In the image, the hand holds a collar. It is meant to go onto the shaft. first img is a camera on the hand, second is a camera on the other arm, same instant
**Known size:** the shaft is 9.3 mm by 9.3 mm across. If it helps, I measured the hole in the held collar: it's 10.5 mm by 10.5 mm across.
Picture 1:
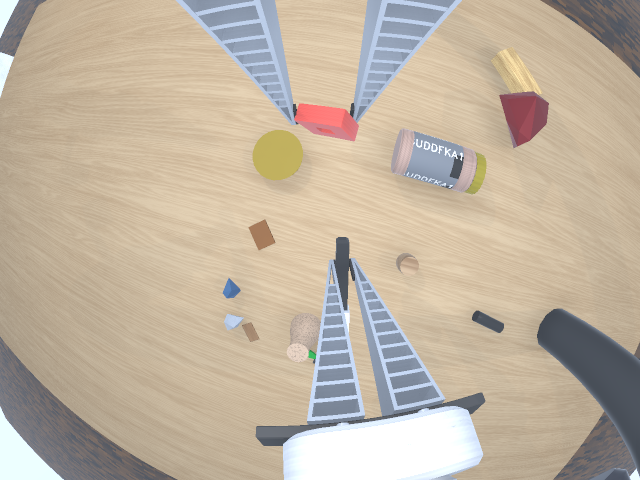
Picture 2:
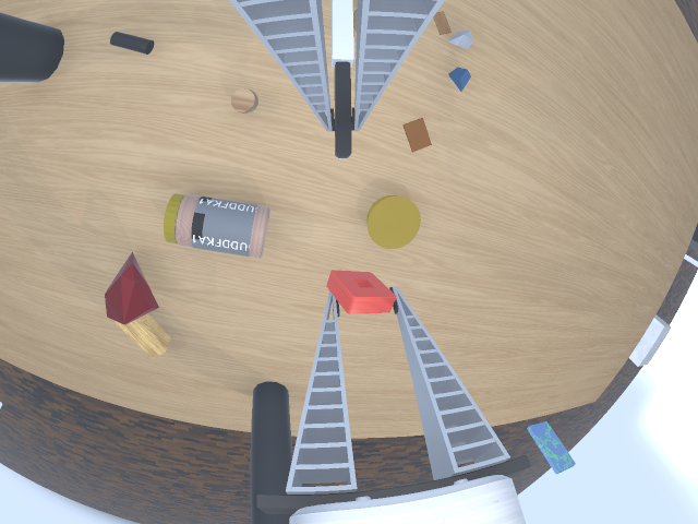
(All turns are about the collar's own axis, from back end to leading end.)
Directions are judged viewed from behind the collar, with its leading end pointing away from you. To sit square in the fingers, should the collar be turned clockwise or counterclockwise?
counterclockwise
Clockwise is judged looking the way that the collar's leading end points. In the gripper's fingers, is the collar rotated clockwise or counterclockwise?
clockwise
